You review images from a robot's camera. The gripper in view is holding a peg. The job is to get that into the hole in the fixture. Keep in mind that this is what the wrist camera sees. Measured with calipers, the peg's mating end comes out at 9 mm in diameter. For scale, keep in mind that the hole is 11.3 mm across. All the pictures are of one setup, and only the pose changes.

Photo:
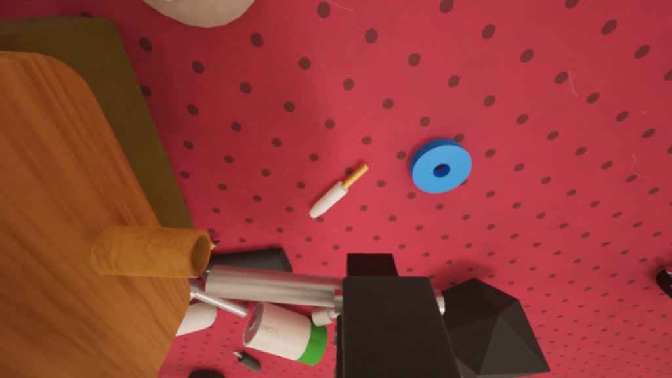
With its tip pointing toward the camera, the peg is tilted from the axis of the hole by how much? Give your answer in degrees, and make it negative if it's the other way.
+3
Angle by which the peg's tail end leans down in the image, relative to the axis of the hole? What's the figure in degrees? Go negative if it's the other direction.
+3
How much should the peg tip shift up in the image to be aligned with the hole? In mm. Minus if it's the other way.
+7.8
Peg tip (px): (212, 280)
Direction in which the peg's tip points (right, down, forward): [-0.99, -0.11, -0.06]

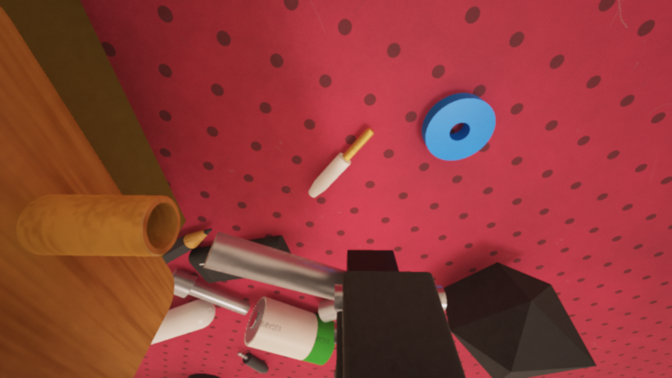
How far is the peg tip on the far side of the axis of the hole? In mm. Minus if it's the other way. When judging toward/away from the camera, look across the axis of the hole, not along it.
+1.9
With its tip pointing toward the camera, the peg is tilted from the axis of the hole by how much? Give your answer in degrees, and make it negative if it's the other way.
+27
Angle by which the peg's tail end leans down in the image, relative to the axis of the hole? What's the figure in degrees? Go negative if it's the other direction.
+17
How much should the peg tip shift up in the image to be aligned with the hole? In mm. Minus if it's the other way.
+5.5
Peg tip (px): (211, 249)
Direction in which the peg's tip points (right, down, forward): [-0.85, -0.37, -0.37]

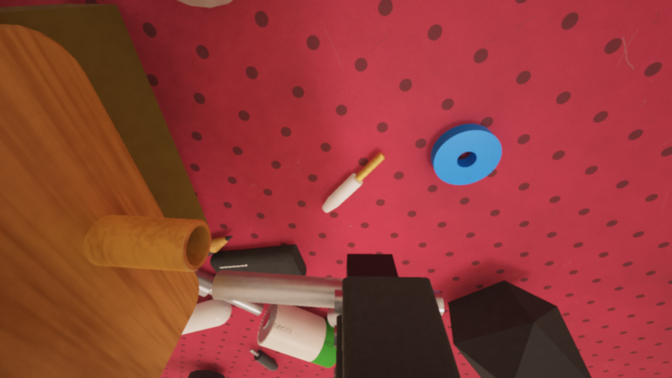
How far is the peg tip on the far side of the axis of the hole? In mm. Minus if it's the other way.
+14.8
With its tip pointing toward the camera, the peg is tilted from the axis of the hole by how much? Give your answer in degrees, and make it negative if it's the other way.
0
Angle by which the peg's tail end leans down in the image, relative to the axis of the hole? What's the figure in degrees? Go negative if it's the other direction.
0
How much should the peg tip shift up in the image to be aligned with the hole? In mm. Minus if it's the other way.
+11.0
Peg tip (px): (218, 284)
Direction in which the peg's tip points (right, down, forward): [-1.00, -0.05, 0.05]
